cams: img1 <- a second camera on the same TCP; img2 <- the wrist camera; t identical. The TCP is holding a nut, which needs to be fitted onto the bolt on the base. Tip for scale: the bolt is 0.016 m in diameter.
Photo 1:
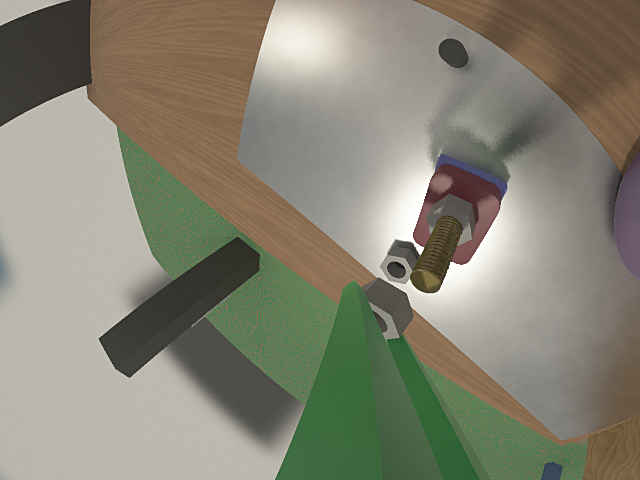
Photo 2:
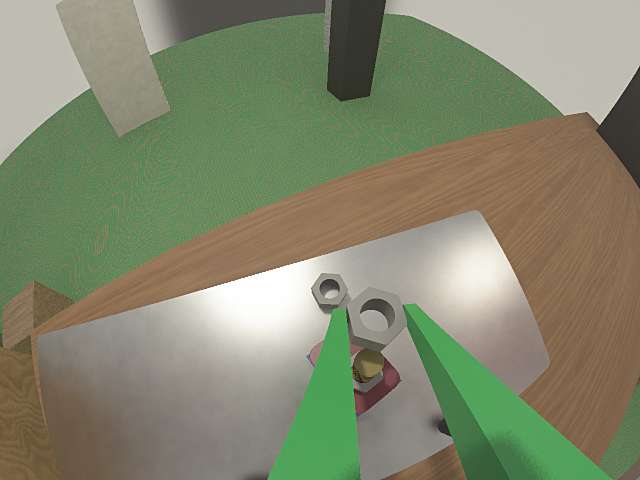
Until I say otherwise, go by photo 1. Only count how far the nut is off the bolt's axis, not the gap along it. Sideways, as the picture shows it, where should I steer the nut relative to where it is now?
Further right

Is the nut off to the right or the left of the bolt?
It's off to the left.

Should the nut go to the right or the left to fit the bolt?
It should go to the right.

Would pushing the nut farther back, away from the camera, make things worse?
Yes

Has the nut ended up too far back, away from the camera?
Yes

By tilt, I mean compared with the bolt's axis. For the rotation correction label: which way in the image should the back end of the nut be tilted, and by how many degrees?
Right, 5°

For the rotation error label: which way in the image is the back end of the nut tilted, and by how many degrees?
Left, 5°

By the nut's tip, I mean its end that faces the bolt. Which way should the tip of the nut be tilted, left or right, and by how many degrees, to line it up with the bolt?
Left, 5 degrees
